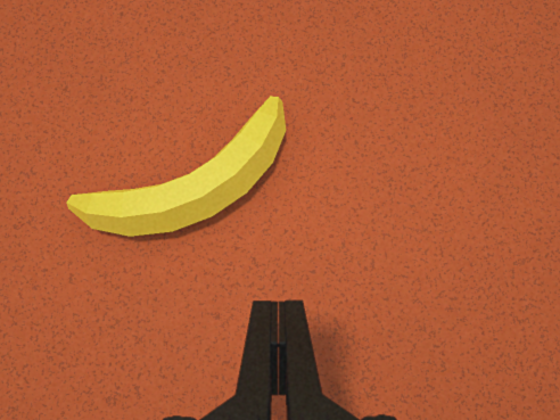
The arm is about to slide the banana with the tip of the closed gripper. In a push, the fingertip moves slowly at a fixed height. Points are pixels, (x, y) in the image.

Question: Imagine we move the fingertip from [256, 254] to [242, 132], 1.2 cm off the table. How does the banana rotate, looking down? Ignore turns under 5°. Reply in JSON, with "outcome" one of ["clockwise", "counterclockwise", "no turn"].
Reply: {"outcome": "counterclockwise"}
